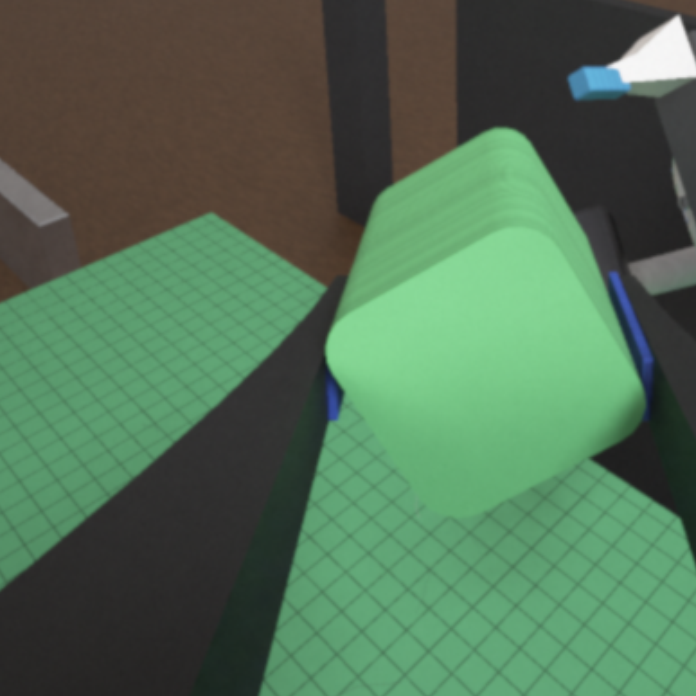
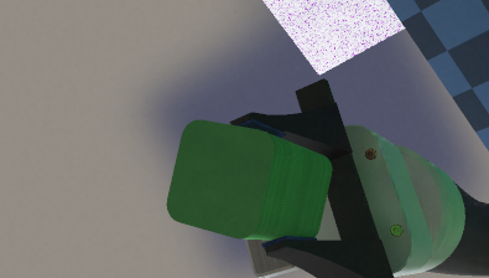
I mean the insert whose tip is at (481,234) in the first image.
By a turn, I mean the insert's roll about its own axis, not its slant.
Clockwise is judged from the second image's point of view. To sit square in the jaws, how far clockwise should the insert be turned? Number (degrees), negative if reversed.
-31
